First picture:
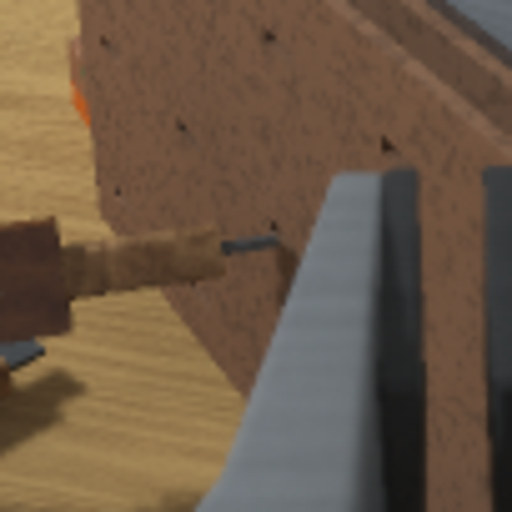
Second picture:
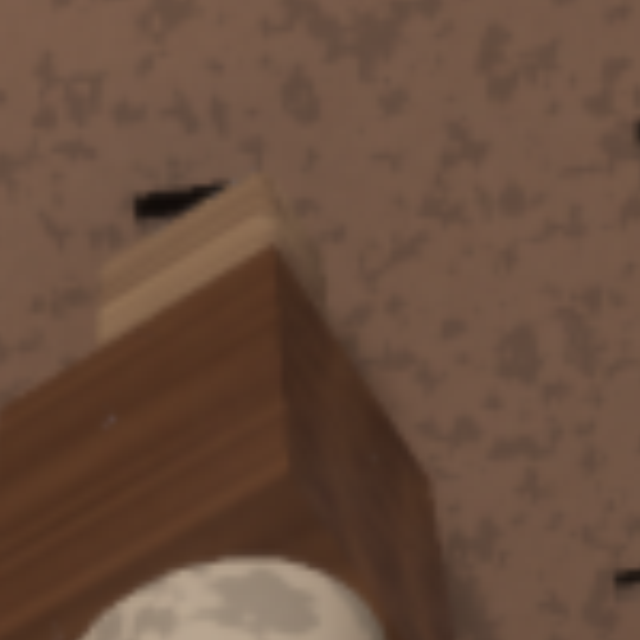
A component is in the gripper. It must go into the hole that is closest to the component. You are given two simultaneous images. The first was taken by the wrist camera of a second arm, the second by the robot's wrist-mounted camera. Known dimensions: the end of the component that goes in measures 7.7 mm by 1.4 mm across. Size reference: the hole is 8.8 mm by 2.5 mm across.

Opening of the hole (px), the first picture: [283, 238]
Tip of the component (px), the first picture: [276, 240]
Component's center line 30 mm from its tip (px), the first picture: [74, 271]
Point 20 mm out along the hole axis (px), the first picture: [160, 277]
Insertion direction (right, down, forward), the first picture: [0.86, -0.29, 0.41]
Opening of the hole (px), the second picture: [204, 204]
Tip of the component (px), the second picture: [209, 209]
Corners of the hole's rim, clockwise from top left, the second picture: [134, 195], [271, 175], [272, 213], [136, 234]
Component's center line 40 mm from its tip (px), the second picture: [217, 523]
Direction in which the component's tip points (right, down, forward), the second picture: [0.02, -0.59, 0.81]
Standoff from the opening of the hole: 1.2 mm
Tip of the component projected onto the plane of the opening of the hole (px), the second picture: [204, 203]
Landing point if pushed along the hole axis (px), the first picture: [283, 238]
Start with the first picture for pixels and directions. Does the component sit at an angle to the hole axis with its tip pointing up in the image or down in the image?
Down
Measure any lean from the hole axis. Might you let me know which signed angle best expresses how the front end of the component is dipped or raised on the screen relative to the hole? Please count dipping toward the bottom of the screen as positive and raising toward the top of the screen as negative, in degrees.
+9°
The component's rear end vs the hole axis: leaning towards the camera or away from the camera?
Away
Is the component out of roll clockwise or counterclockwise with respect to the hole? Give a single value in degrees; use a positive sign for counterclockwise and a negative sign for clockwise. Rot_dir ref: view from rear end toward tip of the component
31
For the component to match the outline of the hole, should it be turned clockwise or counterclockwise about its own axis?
Clockwise
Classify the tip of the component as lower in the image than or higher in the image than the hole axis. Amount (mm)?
Higher, 0.1 mm
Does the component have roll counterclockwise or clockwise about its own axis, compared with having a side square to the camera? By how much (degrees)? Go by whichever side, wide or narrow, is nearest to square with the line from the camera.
Unclear from this view: somewhere between 42° clockwise and 3° counterclockwise. A closer look or another angle would help.
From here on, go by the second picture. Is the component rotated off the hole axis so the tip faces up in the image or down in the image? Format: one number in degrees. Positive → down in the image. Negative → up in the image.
-3
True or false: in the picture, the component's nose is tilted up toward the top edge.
True
